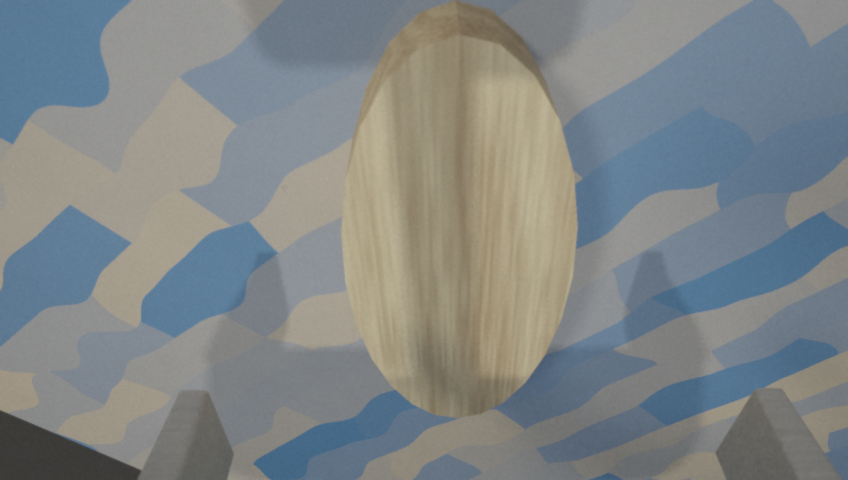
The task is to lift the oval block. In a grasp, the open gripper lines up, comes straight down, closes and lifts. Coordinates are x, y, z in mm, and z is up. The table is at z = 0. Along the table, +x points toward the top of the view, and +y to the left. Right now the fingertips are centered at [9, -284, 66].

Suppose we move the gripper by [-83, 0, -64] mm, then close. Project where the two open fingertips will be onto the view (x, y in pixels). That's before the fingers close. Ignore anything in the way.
[319, 394] and [582, 393]

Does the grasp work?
No

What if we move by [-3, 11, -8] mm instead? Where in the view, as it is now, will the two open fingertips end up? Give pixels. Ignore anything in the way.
[178, 399] and [654, 398]
